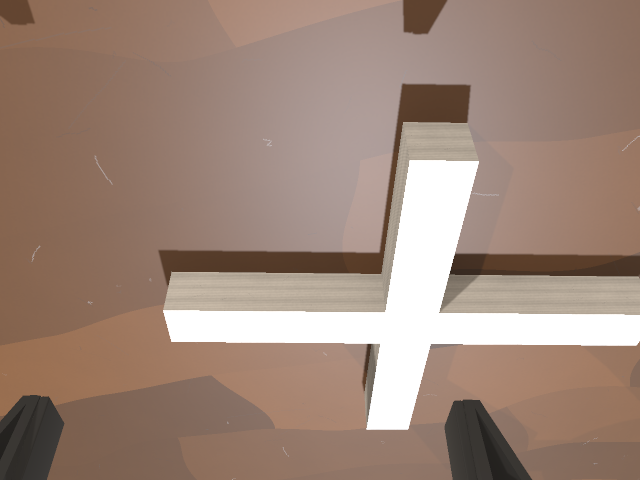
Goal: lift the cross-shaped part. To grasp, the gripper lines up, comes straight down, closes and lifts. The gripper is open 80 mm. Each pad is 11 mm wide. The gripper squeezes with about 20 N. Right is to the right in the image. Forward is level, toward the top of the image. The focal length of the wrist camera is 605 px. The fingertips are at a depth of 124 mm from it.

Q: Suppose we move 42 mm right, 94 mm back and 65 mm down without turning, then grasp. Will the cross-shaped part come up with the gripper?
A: Yes.
